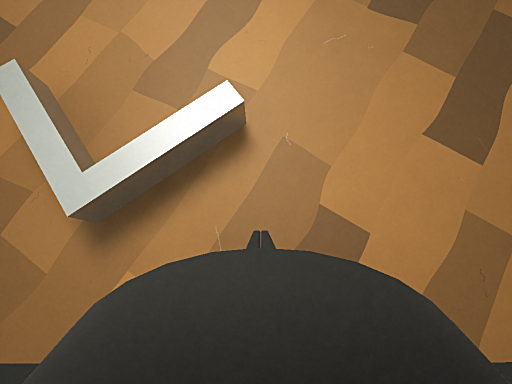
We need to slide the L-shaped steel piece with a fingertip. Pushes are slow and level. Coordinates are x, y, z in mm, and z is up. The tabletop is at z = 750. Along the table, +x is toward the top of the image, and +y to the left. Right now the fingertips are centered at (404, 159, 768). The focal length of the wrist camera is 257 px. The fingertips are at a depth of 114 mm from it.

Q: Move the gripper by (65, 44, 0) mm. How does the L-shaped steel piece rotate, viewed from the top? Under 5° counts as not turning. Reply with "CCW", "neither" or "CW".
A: CCW
